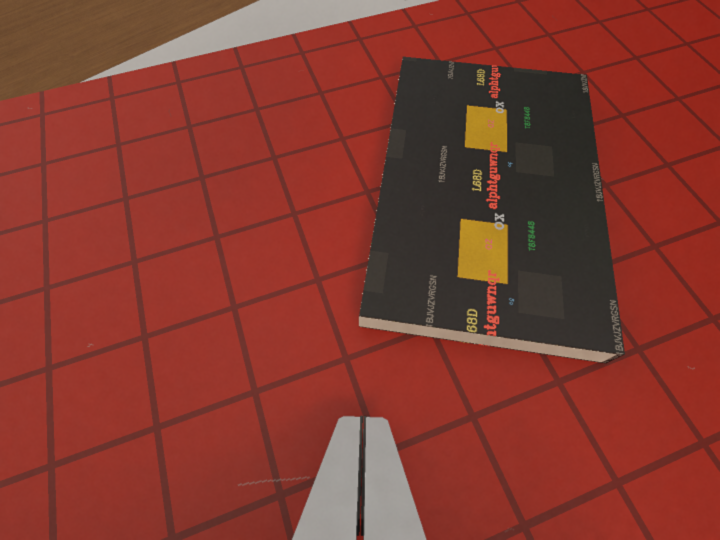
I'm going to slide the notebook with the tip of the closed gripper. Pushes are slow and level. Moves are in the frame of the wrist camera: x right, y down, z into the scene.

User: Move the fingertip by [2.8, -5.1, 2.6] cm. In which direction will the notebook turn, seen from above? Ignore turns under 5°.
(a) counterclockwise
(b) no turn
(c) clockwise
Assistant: b

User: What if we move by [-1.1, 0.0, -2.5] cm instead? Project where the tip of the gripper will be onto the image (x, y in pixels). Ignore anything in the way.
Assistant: [320, 462]
